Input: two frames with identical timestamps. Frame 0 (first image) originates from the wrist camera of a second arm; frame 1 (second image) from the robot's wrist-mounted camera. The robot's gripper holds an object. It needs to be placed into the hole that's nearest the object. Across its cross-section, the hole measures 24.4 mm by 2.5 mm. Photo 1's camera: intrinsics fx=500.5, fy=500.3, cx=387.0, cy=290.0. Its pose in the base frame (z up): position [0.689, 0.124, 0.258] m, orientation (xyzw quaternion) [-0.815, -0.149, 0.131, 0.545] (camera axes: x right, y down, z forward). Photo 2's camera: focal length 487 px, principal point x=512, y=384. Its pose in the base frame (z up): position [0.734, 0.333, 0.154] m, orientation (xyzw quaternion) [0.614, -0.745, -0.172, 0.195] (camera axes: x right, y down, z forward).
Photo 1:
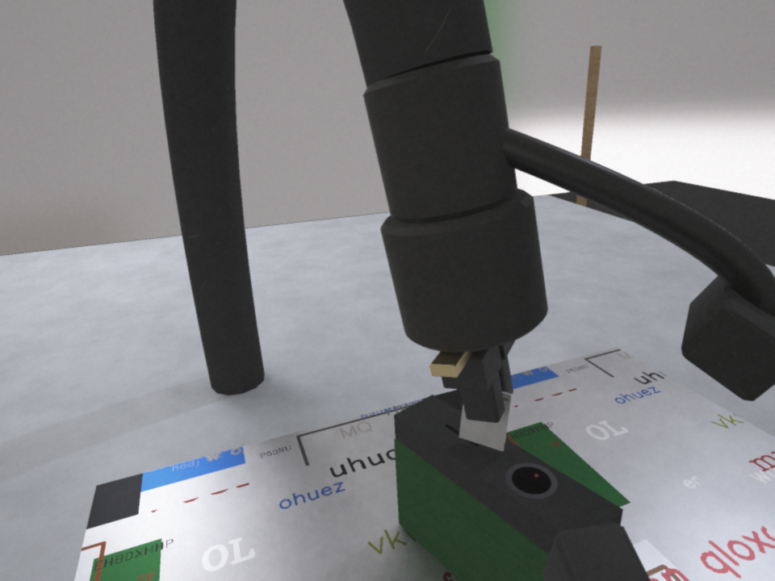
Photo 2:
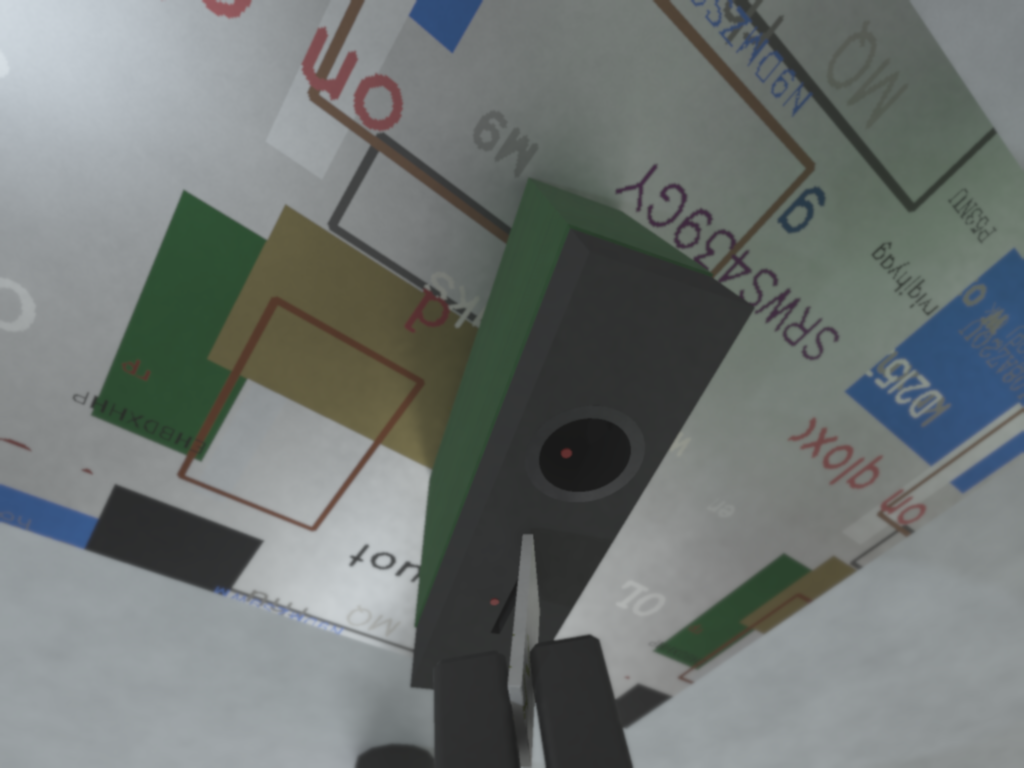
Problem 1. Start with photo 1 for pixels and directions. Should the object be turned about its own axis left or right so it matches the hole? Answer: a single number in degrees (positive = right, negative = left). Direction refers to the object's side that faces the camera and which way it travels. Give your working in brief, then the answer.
Across its leading end, its midline runs from x=459, y=436 to x=503, y=450
Matched to the hole, that would run from x=464, y=433 to x=498, y=454
So it's rolled about 24° right
So: -24

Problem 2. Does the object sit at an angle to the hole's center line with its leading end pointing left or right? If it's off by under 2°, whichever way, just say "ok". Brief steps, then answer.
Leading end at x=481, y=443
10 mm back along its center line: x=483, y=426
If it were straight, that would be at x=481, y=428
The difference has a component of 2.0 px right
At about 1.95 px/mm, that's 2.0 / 1.95 = 1.0 mm
Its rear end leans asin(1.0 / 10) = 6° that way, so its leading end points left
So: left

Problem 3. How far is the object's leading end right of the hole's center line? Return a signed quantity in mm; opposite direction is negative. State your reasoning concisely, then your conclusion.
Leading end at x=481, y=443, hole at x=461, y=435
Gap along the axis ≈ 2.6 mm
Pushed straight in, it lands at x=480, y=447
Its miss has a component of 19.5 px right
Scale that way ≈ 1.88 px/mm
Offset = 19.5 / 1.88 = 10.4 mm
So: 10.4

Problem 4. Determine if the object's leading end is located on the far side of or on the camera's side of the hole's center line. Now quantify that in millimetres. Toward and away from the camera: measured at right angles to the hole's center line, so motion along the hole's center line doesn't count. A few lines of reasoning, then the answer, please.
Photo 1: leading end at x=481, y=443, hole at x=461, y=435
Photo 2: leading end at x=531, y=573, hole at x=510, y=603
Let g be the gap along the axis, d the offset away from photo 1's camera, and s the offset to the right in photo 1
s ≈ 10.4 mm
In photo 1 it looks -3.9 mm out along the axis: 0.79 g + 0.61 d - 0.01 s = -3.9
In photo 2 it looks 5.3 mm across the axis (right is positive): -0.94 d - 0.34 s = 5.3
Solving: g = 2.5 mm, d = -9.4 mm
So: camera's side, 9.4 mm

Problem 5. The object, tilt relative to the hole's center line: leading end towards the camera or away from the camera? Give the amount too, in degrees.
towards, 8°

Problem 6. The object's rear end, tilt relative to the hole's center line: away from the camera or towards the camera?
away
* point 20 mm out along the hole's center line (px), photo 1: x=461, y=404
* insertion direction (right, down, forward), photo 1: [0.05, 0.93, 0.37]
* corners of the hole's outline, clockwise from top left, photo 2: x=522, y=568, x=532, y=570, x=499, y=634, x=490, y=633
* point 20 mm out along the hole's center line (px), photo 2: x=518, y=689
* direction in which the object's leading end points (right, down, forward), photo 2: [0.09, -0.46, 0.88]
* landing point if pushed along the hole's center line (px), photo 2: x=530, y=564
